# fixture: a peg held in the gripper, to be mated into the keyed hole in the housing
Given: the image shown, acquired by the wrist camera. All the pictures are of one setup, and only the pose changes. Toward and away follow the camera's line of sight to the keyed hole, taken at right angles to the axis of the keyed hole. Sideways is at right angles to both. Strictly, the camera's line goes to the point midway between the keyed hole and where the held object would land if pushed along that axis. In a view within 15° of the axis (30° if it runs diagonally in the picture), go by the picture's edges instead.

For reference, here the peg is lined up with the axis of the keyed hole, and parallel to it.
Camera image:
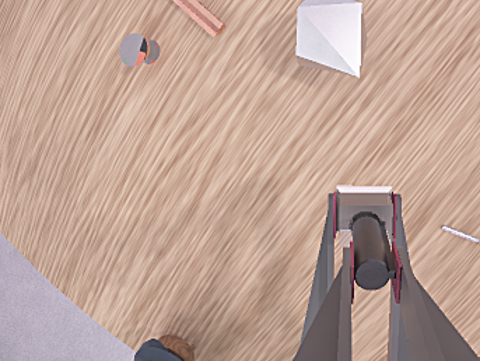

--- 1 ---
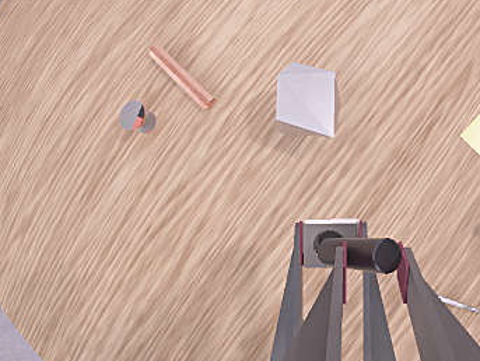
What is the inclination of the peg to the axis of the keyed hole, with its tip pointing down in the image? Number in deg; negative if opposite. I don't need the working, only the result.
2

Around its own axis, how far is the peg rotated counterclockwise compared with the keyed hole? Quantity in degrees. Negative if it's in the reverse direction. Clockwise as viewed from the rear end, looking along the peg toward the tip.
-1

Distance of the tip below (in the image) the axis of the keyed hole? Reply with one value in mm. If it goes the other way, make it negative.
2
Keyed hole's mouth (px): (329, 245)

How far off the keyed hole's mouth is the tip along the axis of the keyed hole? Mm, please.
Unclear from nearly end-on: roughly 1 to 17 mm. A look from the side would settle it.

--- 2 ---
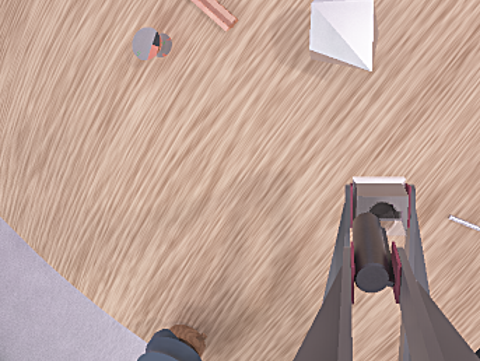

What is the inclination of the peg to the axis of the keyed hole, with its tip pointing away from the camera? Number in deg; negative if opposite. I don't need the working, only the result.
-3

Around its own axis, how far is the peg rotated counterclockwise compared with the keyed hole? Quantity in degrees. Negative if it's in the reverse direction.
-18

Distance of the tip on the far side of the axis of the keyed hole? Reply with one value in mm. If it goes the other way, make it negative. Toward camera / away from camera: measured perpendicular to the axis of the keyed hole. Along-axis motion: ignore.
-2
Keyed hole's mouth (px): (382, 216)
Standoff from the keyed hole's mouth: 10 mm

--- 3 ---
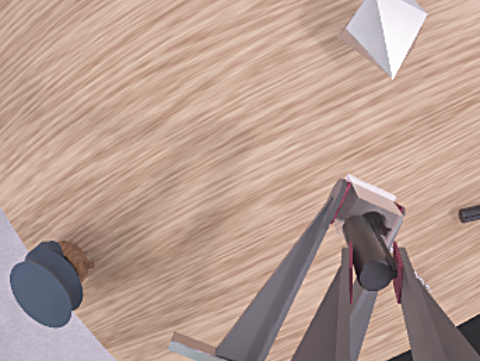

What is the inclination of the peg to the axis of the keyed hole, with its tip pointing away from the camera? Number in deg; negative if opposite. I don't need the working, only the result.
2

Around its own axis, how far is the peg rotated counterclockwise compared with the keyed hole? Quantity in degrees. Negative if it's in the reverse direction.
27

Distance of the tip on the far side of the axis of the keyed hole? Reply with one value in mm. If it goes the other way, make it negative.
-3
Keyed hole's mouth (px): (371, 226)
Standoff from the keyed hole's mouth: 1 mm

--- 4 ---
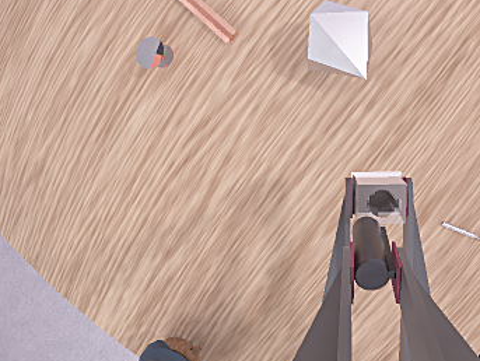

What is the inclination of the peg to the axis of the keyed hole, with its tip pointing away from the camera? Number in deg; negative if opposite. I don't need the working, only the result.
-3

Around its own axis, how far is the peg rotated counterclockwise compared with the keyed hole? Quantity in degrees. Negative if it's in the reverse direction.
0

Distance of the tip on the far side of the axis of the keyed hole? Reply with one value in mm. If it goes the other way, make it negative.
2
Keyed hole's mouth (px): (382, 204)
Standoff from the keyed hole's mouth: 16 mm

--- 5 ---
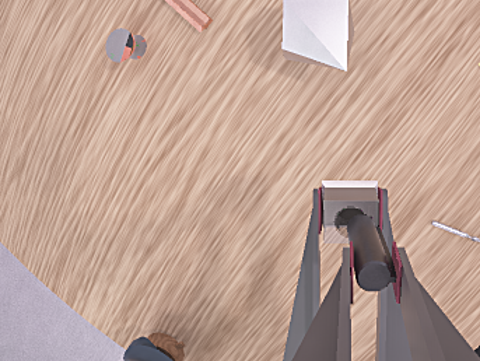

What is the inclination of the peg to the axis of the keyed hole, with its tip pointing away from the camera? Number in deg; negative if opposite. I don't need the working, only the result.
-2

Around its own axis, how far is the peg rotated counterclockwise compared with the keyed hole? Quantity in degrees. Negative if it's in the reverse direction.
-10

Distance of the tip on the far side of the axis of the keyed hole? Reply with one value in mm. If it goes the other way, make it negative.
2
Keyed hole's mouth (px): (351, 222)
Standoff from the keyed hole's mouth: 1 mm

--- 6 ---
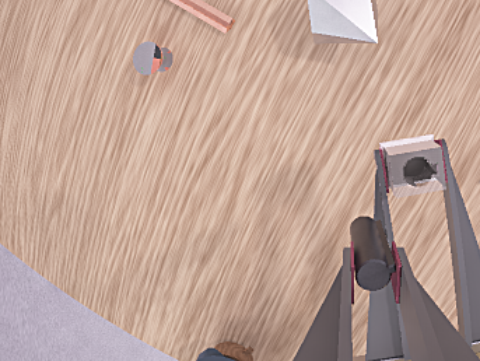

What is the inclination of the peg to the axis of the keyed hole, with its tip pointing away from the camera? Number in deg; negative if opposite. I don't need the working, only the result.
-1

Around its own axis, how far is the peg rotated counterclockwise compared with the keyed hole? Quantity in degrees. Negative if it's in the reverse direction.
11

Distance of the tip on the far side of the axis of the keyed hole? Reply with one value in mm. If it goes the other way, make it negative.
11
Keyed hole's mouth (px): (418, 172)
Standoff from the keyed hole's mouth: 7 mm

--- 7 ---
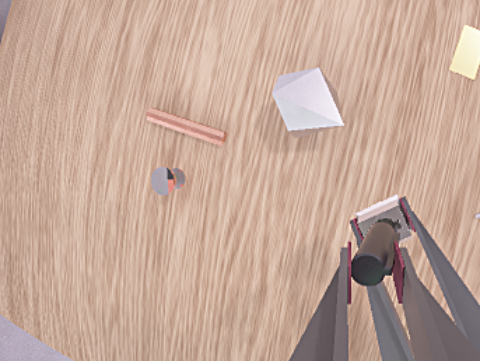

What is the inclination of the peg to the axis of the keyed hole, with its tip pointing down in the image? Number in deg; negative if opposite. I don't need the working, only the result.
-3

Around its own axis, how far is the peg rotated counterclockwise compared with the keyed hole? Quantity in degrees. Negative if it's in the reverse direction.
-25

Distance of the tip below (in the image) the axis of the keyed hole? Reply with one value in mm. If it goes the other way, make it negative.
-5
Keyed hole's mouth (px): (385, 231)

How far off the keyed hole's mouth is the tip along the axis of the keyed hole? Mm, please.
Unclear from nearly end-on: roughly 27 to 46 mm. A look from the side would settle it.
